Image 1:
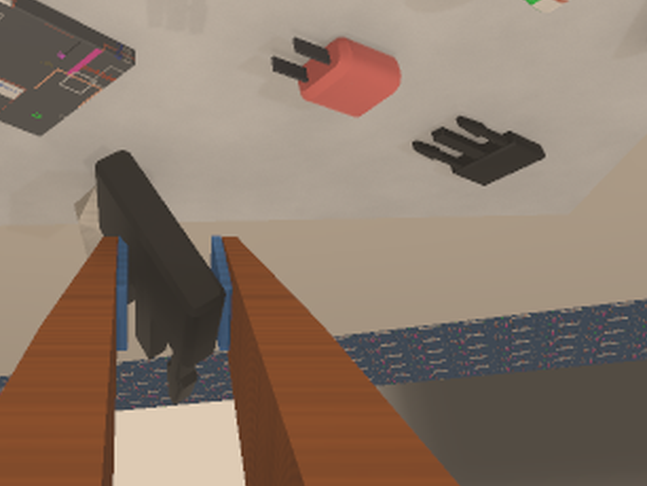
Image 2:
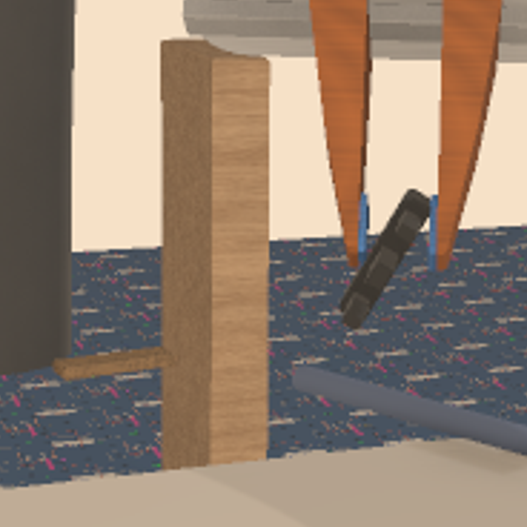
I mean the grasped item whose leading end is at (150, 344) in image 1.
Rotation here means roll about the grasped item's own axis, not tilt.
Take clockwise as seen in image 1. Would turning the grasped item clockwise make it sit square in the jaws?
yes
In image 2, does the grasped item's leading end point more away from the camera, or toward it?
toward
